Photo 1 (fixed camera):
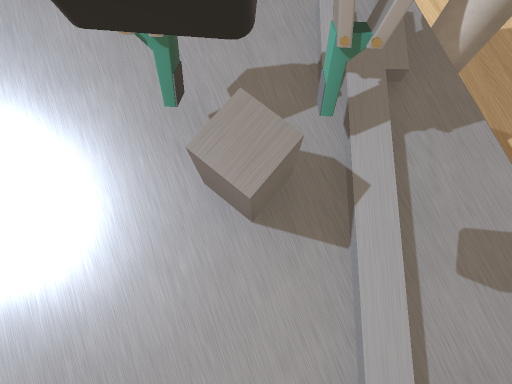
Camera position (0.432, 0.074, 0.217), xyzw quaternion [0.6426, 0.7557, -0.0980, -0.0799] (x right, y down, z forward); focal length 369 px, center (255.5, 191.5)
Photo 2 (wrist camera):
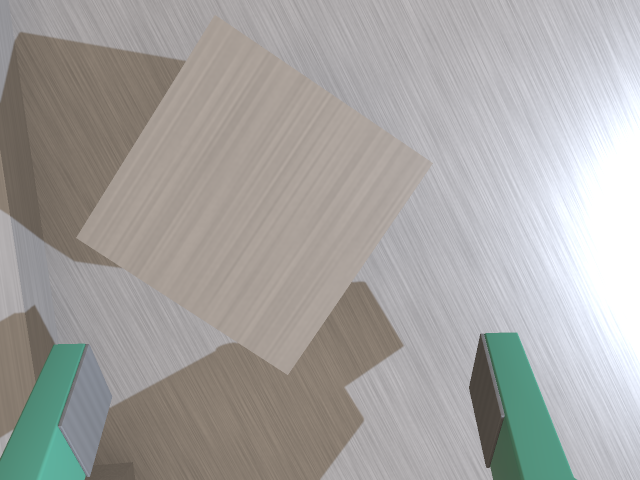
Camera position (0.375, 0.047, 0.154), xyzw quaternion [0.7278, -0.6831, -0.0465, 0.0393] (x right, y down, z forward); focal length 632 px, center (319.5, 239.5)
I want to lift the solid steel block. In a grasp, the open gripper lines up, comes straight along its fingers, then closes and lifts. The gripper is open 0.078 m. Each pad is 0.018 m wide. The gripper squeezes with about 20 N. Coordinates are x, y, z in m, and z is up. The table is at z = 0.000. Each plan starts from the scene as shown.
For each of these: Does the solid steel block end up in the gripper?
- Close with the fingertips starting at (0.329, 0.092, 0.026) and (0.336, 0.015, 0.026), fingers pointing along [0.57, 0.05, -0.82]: No.
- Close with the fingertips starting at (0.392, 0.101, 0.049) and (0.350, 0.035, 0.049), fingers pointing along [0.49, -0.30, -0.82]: Yes.
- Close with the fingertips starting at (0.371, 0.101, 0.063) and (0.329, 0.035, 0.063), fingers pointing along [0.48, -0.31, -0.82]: No.
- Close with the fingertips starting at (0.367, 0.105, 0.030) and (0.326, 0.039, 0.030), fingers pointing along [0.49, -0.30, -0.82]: No.
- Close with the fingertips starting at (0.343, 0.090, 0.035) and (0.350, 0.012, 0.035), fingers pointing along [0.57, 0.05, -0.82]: No.
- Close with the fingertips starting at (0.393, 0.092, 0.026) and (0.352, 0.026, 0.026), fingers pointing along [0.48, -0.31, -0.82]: Yes.
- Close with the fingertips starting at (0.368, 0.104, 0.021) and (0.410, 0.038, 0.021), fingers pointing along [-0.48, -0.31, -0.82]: No.
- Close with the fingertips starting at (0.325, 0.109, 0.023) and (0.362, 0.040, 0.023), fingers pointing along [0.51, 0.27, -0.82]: No.
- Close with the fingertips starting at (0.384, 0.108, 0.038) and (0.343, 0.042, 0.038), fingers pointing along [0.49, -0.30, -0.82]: Yes.
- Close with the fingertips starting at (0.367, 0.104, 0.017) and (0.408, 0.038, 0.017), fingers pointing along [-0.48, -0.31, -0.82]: No.
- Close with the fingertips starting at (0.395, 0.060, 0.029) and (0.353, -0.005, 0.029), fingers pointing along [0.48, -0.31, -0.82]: No.
